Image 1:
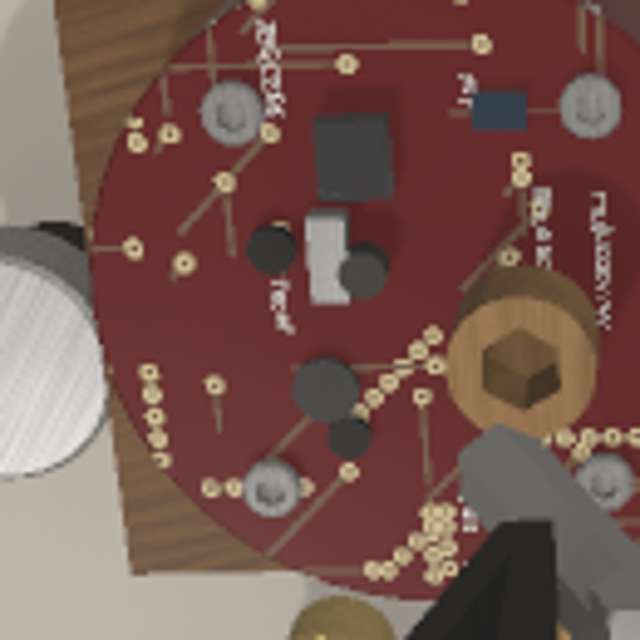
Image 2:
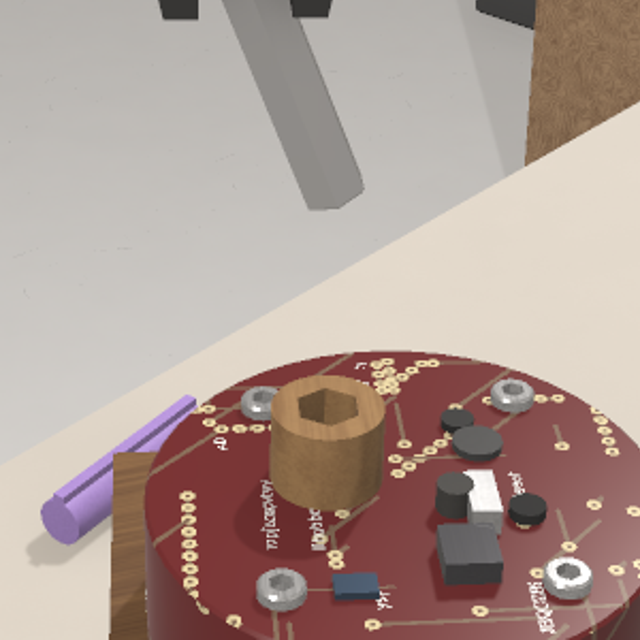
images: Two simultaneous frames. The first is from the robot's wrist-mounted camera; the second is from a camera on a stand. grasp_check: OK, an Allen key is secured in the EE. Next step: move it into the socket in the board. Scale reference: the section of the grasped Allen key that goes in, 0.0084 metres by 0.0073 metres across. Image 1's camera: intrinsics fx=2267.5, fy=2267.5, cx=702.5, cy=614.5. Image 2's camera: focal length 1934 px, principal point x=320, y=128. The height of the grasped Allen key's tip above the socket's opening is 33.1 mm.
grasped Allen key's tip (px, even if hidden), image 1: x=498, y=466
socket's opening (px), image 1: x=521, y=370
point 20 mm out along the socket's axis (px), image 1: x=509, y=442
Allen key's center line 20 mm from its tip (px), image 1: x=574, y=555
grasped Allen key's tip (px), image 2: x=336, y=195
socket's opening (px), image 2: x=328, y=406
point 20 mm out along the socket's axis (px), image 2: x=331, y=275
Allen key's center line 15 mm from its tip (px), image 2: x=294, y=91
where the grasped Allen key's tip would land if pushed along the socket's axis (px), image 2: x=330, y=419
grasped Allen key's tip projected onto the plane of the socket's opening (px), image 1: x=518, y=342

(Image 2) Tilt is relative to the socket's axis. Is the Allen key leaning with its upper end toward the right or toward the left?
Its upper end is leaning toward the left.

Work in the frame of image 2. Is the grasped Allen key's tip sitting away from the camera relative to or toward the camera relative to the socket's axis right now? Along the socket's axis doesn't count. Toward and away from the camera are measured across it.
toward

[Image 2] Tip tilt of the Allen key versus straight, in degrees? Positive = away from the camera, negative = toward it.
+2°
